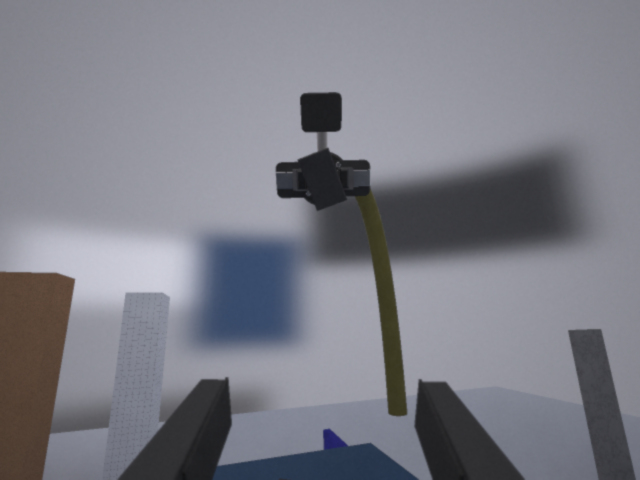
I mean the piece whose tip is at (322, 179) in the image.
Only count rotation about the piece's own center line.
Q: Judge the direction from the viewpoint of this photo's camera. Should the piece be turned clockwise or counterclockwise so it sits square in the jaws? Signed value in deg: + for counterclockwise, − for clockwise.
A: -19
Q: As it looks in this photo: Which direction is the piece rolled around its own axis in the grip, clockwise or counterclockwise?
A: Counterclockwise
